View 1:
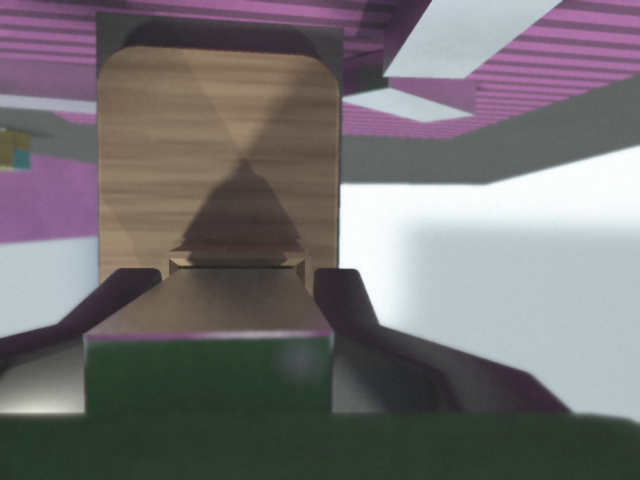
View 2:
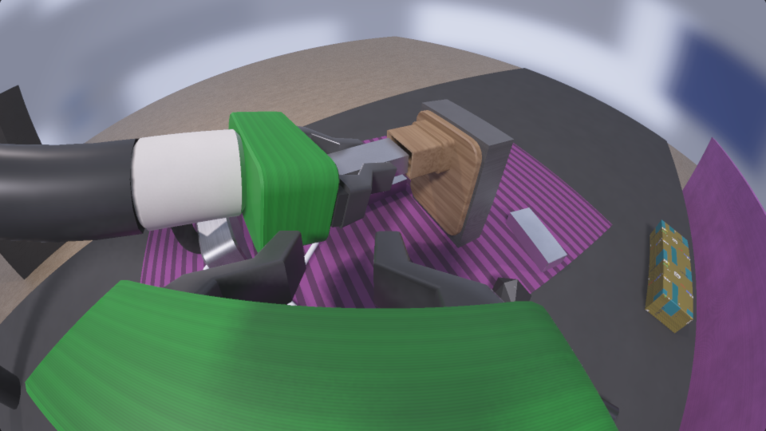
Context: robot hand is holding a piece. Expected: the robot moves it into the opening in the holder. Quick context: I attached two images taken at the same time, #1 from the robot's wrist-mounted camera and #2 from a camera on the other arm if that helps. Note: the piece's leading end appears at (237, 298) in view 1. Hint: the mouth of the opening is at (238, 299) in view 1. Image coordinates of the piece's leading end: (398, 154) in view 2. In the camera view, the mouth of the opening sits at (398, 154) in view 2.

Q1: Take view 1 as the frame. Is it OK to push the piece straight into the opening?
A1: Yes. It's lined up and straight, so slide it straight in.
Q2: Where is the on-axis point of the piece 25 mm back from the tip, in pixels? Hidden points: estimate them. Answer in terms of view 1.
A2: (231, 320)
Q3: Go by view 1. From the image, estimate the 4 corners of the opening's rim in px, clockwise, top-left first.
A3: (177, 266), (297, 266), (296, 331), (177, 333)
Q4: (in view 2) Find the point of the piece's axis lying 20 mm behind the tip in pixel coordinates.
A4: (373, 161)
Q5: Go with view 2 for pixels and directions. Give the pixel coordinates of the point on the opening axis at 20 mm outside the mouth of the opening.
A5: (373, 160)
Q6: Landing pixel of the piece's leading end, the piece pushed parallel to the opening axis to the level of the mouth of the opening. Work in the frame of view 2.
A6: (398, 154)
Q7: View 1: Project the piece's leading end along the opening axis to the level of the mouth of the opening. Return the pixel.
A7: (237, 298)
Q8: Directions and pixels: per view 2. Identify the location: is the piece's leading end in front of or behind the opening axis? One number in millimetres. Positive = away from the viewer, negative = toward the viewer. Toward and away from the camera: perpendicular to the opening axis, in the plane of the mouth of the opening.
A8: 0.0
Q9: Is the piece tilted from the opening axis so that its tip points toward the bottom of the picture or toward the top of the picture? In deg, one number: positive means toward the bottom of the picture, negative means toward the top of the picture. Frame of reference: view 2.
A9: 0
